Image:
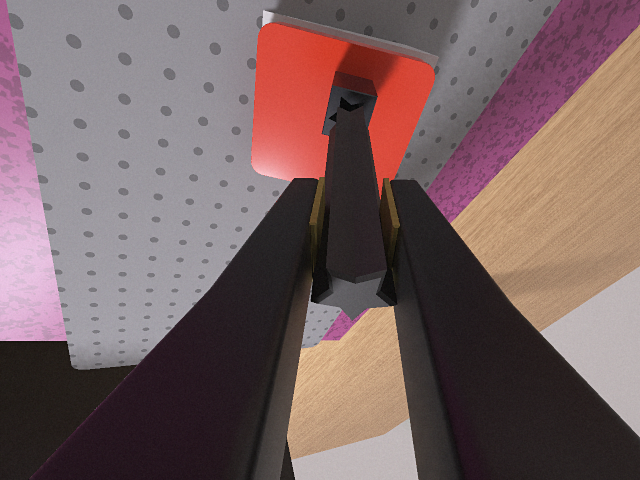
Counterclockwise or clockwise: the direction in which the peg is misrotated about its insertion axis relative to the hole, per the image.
counterclockwise

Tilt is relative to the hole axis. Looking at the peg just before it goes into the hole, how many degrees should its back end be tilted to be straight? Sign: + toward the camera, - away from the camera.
+3°

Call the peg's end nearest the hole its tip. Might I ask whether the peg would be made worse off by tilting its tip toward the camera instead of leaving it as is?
Yes

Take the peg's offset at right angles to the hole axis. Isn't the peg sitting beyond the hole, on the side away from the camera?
No
